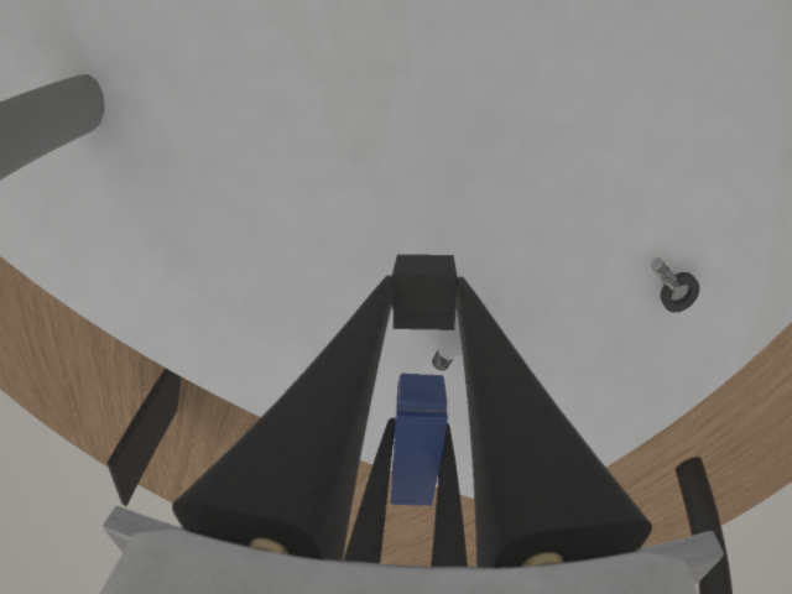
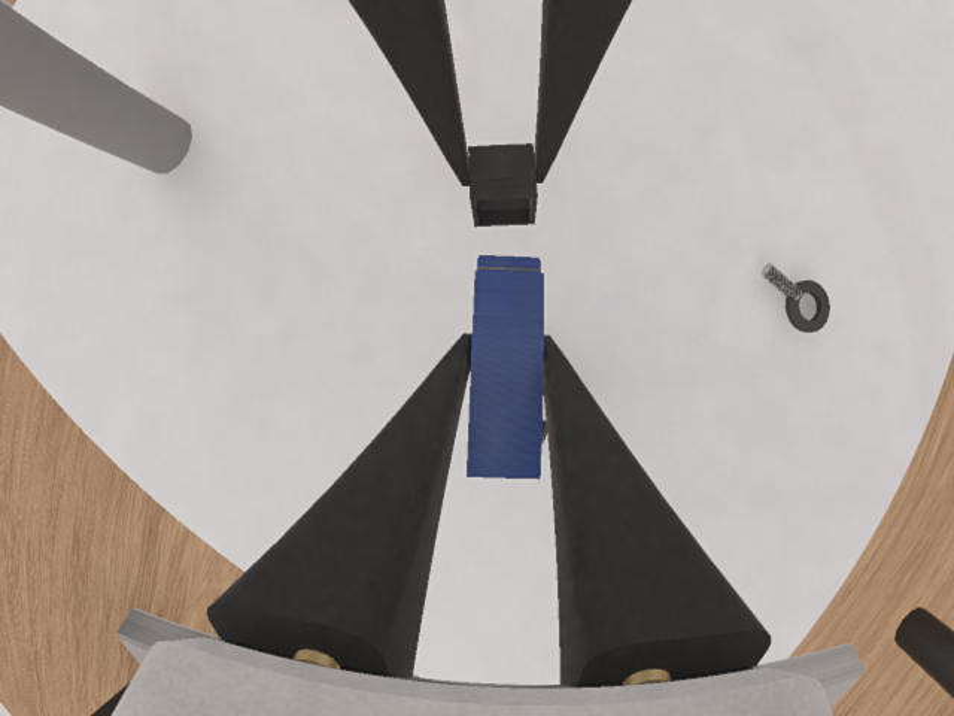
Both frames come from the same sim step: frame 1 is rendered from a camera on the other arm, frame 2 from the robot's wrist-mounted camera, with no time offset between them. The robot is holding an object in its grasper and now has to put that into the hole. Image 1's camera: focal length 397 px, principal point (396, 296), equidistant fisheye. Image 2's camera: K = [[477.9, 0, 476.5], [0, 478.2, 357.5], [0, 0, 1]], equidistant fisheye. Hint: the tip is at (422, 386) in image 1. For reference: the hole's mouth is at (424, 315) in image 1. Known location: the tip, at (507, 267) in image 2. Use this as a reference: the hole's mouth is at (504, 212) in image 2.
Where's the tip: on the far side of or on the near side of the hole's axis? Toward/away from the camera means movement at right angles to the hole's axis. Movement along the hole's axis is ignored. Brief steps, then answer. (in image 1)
Image 1: tip at (422, 386), hole at (424, 315)
Image 2: tip at (507, 267), hole at (504, 212)
Let g be the gap along the axis, d the offset away from image 1's camera, and s the offset to the right in image 1
s ≈ -0.1 mm
In image 1 it looks 31.4 mm out along the axis: 0.89 g - 0.45 d = 31.4
In image 2 it looks 19.1 mm out along the axis: 0.89 g + 0.46 d + 0.01 s = 19.1
Solving: g = 28.4 mm, d = -13.5 mm
=> near side
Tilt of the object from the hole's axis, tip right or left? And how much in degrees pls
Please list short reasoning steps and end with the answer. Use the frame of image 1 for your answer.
Tip at (422, 386)
50 mm back along its center line: (414, 463)
If it were straight, that would be at (420, 462)
The difference has a component of 6.4 px left
At about 1.94 px/mm, that's 6.4 / 1.94 = 3.3 mm
Its back end leans asin(3.3 / 50) = 4° that way, so its tip points right
=> right, 4°
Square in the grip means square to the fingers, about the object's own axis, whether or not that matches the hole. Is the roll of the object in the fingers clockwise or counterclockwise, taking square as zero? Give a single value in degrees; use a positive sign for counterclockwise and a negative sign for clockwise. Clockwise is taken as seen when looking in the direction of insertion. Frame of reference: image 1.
-3
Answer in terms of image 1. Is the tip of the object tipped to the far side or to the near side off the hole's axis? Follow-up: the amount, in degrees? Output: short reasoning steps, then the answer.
Tip at (422, 386)
50 mm back along its center line: (414, 463)
If it were straight, that would be at (420, 462)
The difference has a component of 0.9 px to the near side
At about 1.4 px/mm, that's 0.9 / 1.4 = 0.6 mm
Its back end leans asin(0.6 / 50) = 1° that way, so its tip points to the far side
=> far side, 1°
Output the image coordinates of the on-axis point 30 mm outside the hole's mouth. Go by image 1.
(423, 372)
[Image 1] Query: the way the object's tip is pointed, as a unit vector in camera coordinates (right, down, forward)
[0.05, -0.92, -0.40]
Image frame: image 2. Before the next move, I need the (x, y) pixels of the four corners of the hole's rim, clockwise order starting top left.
(475, 200), (532, 197), (530, 222), (478, 225)
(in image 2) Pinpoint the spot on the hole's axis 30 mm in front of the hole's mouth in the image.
(508, 283)
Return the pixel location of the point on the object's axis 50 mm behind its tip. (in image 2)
(503, 413)
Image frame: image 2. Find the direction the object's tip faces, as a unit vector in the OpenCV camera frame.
[0.04, -0.98, 0.18]
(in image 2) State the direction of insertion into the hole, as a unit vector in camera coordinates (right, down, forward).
[-0.03, -0.98, 0.17]
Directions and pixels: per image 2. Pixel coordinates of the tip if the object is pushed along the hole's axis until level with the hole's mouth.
(503, 195)
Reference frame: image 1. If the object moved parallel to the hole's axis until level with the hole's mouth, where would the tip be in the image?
(423, 330)
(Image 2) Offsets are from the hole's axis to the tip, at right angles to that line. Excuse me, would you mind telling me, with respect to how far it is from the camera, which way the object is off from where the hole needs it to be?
Too near the camera
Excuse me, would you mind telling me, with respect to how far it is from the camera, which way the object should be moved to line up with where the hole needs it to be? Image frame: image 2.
Farther from the camera
